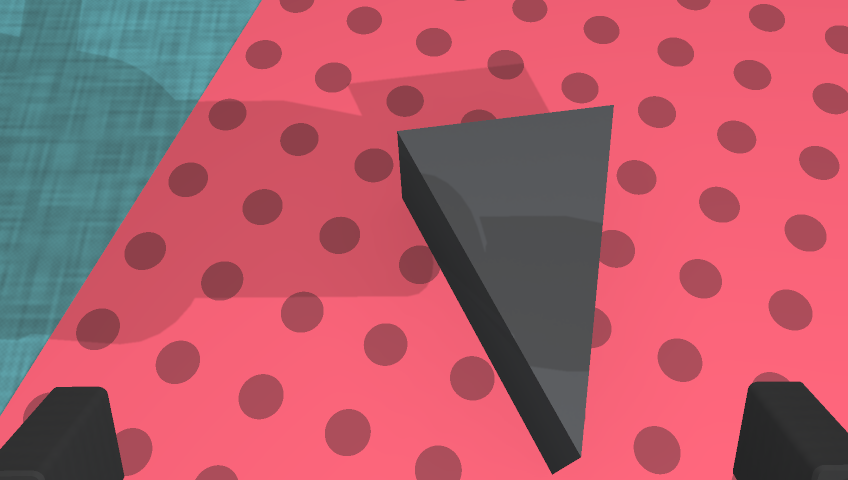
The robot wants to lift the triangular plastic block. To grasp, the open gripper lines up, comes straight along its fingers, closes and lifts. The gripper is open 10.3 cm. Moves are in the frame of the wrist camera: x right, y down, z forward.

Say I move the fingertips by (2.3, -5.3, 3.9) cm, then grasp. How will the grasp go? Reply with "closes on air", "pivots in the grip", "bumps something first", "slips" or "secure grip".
closes on air

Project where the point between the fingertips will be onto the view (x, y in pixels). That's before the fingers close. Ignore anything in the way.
(532, 144)

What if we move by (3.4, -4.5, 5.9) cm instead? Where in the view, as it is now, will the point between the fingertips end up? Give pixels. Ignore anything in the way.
(561, 186)

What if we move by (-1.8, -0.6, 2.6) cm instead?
(338, 365)
